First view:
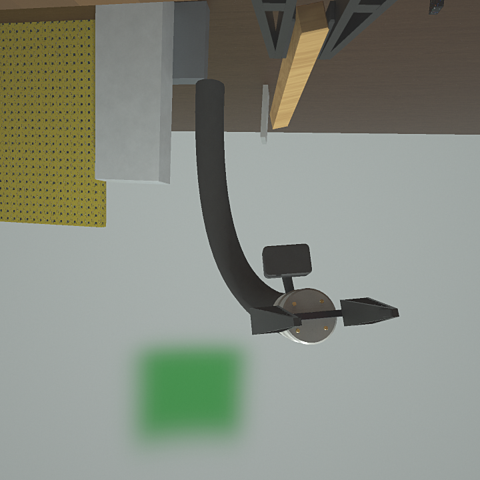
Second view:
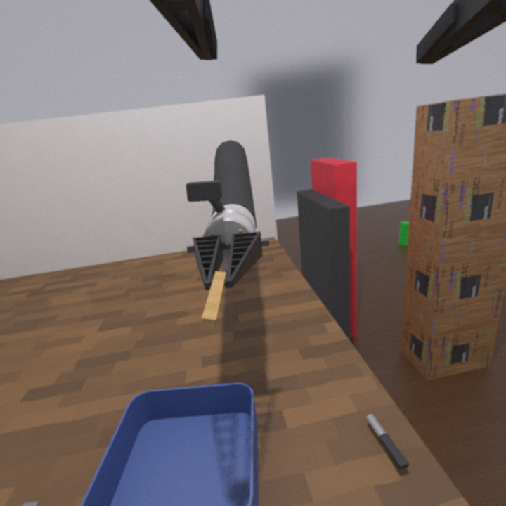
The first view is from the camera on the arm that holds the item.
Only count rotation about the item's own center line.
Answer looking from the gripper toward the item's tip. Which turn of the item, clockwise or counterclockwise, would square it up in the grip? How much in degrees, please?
13 deg clockwise
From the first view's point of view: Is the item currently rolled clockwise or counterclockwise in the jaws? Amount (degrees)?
13 deg counterclockwise
